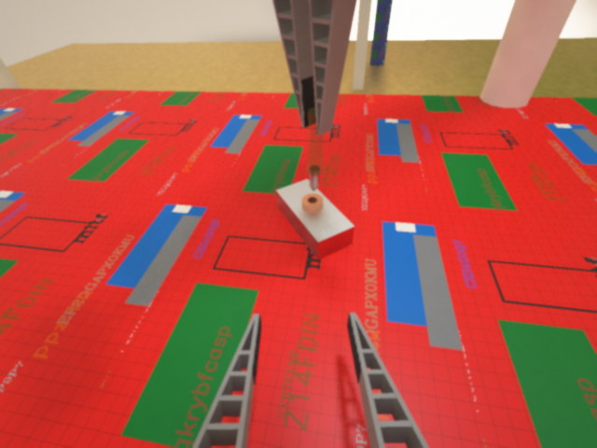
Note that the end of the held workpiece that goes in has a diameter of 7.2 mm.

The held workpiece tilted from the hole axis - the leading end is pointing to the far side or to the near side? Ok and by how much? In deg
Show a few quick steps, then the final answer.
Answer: If it were straight, the held workpiece would be seen about 53° from end-on
It's seen about 53° from end-on
Its back end leans 53 - 53 = 0°
Answer: 0°
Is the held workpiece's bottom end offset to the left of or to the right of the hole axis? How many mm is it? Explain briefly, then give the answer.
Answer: Leading end at x=313, y=189, hole at x=312, y=200
Gap along the axis ≈ 6.9 mm
Pushed straight in, it lands at x=313, y=196
Its miss has a component of 1.5 px right
Scale that way ≈ 1.28 px/mm
Offset = 1.5 / 1.28 = 1.2 mm
Answer: 1.2 mm right
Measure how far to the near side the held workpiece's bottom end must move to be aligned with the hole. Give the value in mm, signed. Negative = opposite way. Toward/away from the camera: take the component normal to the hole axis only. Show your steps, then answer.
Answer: Leading end at x=313, y=189, hole at x=312, y=200
Gap along the axis ≈ 6.9 mm
Pushed straight in, it lands at x=313, y=196
Its miss has a component of 3.4 px to the far side
Scale that way ≈ 0.81 px/mm
Offset = 3.4 / 0.81 = 4.2 mm
Answer: 4.2
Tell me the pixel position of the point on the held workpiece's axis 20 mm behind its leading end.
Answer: x=314, y=167
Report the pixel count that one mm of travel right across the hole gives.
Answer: 1.3
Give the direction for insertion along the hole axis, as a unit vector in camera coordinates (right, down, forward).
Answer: [0.05, 0.72, 0.69]
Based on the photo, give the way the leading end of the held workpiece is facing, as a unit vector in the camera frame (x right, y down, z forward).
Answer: [0.00, 0.72, 0.70]
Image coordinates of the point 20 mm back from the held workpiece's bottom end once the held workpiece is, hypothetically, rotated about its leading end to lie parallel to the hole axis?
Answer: x=313, y=167
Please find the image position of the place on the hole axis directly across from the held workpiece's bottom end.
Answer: x=312, y=192
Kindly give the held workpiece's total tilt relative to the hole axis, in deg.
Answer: 3
